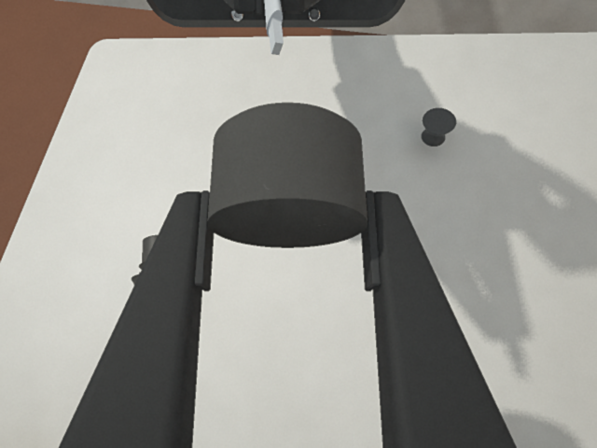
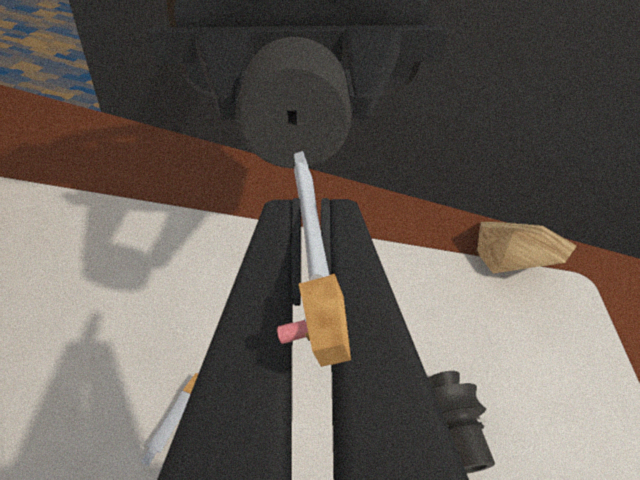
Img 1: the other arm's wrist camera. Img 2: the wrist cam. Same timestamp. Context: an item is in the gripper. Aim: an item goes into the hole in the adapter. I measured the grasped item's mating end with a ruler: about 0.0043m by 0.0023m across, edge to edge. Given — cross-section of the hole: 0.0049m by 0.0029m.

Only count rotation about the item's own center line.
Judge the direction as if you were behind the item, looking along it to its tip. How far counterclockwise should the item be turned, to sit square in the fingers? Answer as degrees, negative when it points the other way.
-16
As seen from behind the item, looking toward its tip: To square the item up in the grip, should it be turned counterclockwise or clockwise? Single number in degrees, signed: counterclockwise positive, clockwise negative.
-16
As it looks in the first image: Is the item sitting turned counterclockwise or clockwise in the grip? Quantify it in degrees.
clockwise, 16°
